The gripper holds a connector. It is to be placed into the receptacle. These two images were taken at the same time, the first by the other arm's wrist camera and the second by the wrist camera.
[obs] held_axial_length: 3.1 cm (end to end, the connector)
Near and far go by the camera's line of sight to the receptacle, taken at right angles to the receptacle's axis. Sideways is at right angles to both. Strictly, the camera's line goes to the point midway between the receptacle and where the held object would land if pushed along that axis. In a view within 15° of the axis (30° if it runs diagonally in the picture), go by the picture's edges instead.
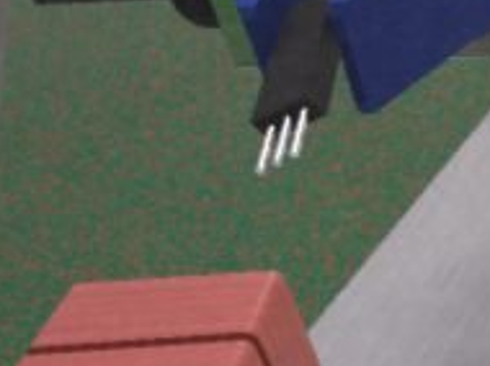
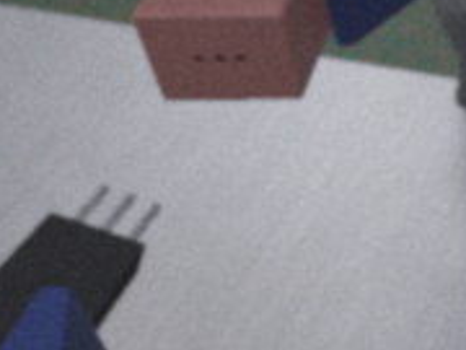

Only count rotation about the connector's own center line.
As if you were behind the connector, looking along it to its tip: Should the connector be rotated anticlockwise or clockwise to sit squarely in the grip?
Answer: anticlockwise

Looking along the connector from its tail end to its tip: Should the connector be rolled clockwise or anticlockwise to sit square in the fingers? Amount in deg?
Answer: 25° anticlockwise

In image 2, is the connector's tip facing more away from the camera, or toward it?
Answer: away

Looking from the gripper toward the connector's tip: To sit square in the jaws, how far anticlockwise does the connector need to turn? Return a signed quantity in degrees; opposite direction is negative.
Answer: +25
